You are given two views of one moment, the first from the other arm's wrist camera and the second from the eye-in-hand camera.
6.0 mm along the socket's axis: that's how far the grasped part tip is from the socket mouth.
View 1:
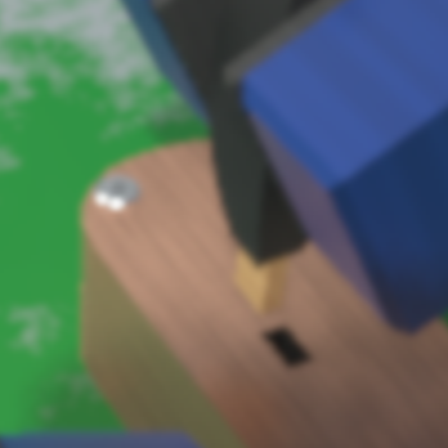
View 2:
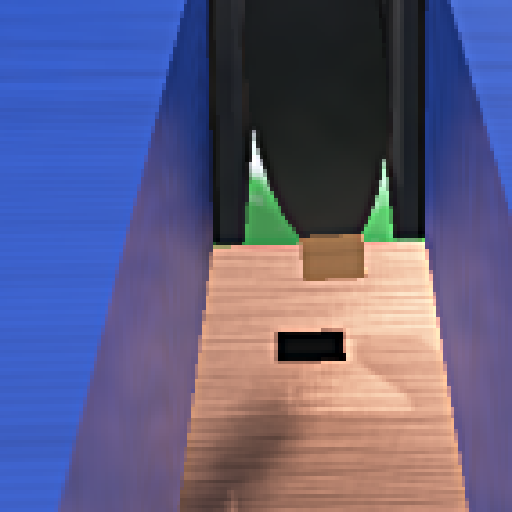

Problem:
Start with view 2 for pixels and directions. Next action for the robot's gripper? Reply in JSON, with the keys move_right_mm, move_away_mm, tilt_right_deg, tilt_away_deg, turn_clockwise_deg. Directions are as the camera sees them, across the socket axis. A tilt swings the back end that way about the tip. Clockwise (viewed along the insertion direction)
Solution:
{"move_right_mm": -1.9, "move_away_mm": -2.7, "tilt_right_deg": 3, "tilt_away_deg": -2, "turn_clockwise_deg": 0}
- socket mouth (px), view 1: [287, 346]
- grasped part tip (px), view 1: [258, 295]
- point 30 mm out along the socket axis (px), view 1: [329, 79]
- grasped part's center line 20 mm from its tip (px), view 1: [282, 125]
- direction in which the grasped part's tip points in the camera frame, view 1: [0.06, 0.62, 0.78]
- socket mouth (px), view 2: [310, 346]
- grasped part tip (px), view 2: [334, 269]
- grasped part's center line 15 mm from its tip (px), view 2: [323, 133]
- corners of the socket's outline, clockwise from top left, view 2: [276, 332], [344, 330], [345, 360], [276, 362]
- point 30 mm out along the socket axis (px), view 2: [306, 76]
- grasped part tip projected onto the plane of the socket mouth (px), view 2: [334, 316]
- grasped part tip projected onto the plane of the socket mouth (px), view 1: [251, 342]
